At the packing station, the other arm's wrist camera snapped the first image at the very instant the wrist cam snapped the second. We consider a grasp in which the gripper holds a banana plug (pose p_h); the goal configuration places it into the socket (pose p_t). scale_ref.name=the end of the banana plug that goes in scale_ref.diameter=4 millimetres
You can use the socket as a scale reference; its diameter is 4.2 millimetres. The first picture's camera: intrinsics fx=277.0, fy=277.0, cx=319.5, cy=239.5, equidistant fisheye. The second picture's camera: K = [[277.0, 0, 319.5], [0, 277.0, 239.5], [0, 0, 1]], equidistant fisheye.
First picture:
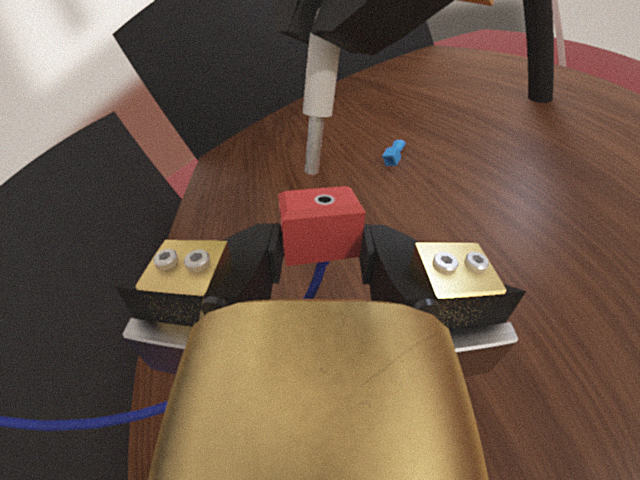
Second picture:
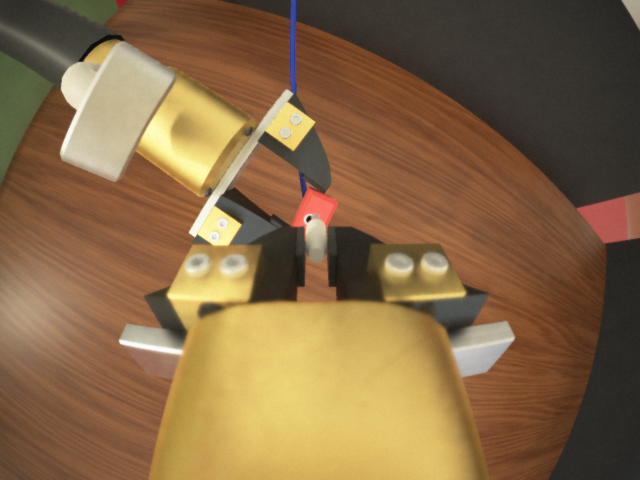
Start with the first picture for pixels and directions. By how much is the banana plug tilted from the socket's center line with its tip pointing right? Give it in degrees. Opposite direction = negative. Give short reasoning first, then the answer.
Tip at (311, 173)
30 mm back along its center line: (322, 69)
If it were straight, that would be at (311, 68)
The difference has a component of 10.8 px right
At about 4.0 px/mm, that's 10.8 / 4.0 = 2.7 mm
Its rear end leans asin(2.7 / 30) = 5° that way, so its tip points left
So: -5
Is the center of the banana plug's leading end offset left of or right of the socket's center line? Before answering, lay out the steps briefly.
Tip at (311, 173), socket at (324, 199)
Gap along the axis ≈ 9.0 mm
Pushed straight in, it lands at (311, 199)
Its miss has a component of 13.0 px left
Scale that way ≈ 3.25 px/mm
Offset = 13.0 / 3.25 = 4.0 mm
So: Left
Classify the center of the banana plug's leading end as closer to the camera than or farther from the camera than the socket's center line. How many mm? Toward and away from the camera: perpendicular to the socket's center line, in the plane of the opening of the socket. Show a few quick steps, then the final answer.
The first picture: tip at (311, 173), socket at (324, 199)
The second picture: tip at (315, 216), socket at (310, 219)
Let g be the gap along the axis, d the offset away from the first picture's camera, and s the offset to the right in the first picture
s ≈ -4.0 mm
In the first picture it looks 7.6 mm out along the axis: 0.87 g + 0.5 d + 0.01 s = 7.6
In the second picture it looks 2.9 mm across the axis (right is positive): 0.66 d - 0.75 s = 2.9
Solving: g = 8.9 mm, d = -0.2 mm
So: Closer, 0.2 mm
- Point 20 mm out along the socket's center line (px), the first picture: (325, 137)
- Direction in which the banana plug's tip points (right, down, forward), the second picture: [-0.02, -0.34, 0.94]
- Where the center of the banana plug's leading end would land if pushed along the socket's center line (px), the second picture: (314, 213)
